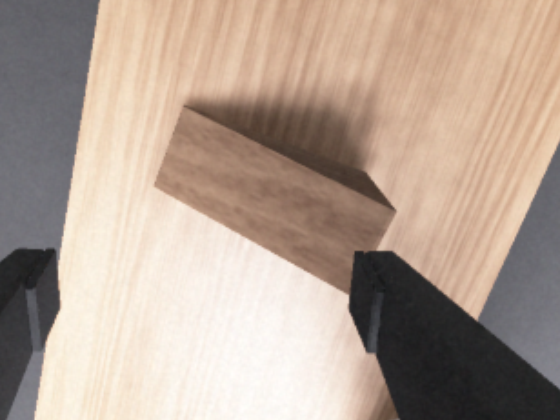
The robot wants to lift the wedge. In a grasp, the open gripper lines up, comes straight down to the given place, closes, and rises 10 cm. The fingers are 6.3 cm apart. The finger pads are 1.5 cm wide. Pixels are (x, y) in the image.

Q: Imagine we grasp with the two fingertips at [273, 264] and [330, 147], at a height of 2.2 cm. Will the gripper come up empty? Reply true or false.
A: false
